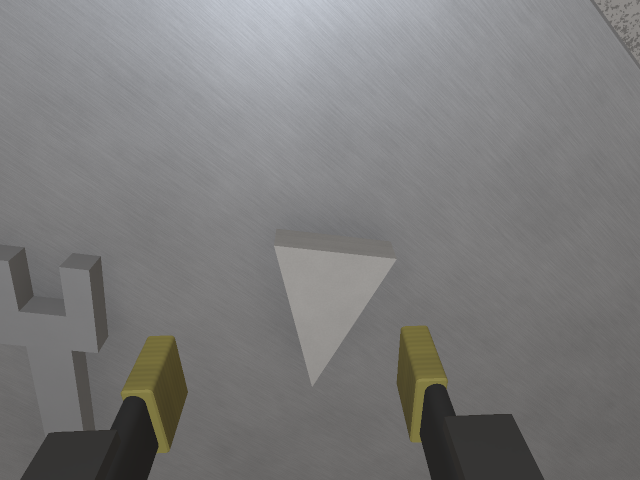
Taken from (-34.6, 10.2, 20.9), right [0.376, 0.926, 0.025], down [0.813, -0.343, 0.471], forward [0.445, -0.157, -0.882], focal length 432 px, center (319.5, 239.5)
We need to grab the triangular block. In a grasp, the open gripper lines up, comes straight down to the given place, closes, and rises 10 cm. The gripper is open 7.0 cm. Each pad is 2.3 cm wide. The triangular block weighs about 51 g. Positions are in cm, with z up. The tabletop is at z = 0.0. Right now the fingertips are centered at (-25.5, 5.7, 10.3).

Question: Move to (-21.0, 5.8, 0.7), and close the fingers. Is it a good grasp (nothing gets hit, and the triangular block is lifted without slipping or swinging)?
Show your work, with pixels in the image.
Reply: Open fingertips: (267, 295) and (391, 291)
Their height above the table: 0.7 cm
Way in: clear.
The fingers overlap it by 1.1 cm from their tips.
Width at the pads: 4.8 cm
Once gripped, the pads press on it about 20° from head-on.
Weight: about 51 g
Center of mass: (326, 292), 0.2 cm horizontally from the middle of where it's gripped
The pads can hold that.
Answer: Yes.

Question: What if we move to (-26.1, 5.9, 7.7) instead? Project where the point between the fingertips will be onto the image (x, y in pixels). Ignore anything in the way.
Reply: (290, 297)

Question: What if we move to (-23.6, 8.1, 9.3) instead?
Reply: (373, 356)

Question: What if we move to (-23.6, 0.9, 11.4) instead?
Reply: (182, 464)

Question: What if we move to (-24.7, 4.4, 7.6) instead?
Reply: (269, 335)

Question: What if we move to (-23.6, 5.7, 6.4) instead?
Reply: (312, 324)

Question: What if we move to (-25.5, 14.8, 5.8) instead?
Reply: (512, 205)

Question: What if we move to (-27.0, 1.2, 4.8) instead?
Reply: (186, 278)
